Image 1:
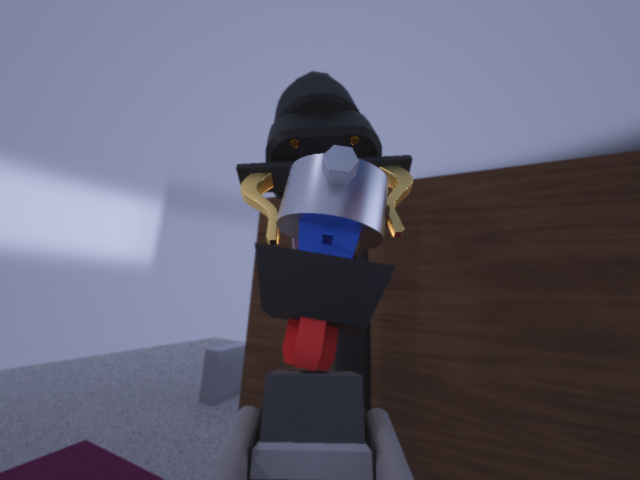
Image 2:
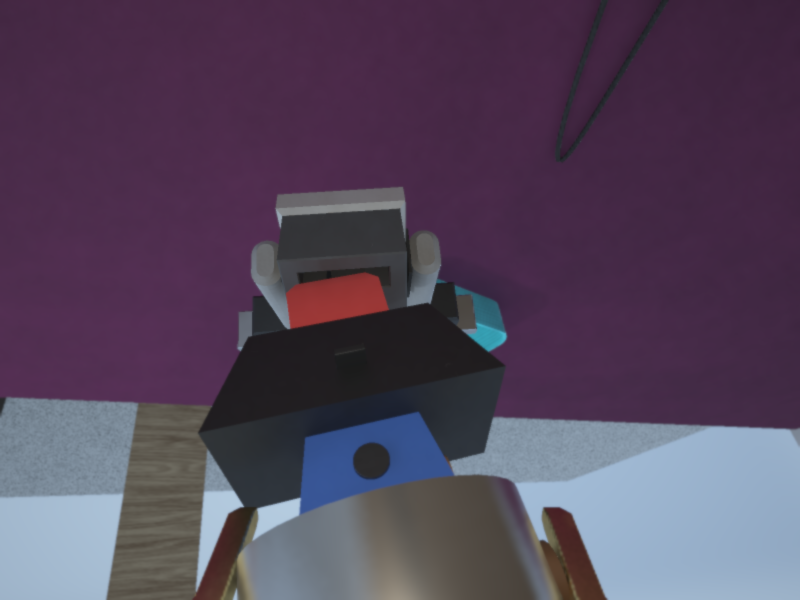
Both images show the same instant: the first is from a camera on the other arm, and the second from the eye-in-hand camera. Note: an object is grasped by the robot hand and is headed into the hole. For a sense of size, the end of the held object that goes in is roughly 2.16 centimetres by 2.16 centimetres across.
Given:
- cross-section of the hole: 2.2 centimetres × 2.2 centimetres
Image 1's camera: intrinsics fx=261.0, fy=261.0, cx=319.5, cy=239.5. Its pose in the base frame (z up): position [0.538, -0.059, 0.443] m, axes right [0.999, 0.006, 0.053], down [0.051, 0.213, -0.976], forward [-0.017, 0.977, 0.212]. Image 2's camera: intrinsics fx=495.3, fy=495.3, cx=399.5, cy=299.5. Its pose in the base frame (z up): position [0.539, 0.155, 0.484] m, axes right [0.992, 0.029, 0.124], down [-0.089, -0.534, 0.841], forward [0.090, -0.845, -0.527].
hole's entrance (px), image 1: [314, 371]
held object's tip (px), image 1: [305, 367]
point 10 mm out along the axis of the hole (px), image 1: [314, 343]
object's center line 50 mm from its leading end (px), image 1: [326, 247]
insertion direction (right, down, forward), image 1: [-0.02, 0.91, -0.41]
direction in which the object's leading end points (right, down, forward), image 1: [-0.17, 0.90, -0.39]
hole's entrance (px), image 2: [347, 302]
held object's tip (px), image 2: [334, 302]
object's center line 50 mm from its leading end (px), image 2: [376, 492]
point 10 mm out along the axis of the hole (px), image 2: [348, 331]
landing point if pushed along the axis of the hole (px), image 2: [334, 298]
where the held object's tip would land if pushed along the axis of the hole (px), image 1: [305, 371]
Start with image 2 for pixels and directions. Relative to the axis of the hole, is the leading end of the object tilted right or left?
left
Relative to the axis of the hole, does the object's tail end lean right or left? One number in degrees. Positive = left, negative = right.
-9
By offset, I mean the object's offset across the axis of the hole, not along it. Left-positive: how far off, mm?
3.4 mm
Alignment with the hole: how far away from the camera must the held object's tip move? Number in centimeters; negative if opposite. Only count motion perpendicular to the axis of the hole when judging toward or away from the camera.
0.14
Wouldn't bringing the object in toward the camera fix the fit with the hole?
No
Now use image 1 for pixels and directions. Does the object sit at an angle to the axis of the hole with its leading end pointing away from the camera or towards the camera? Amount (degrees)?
away, 1 deg
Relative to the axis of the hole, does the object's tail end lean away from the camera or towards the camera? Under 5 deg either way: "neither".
neither
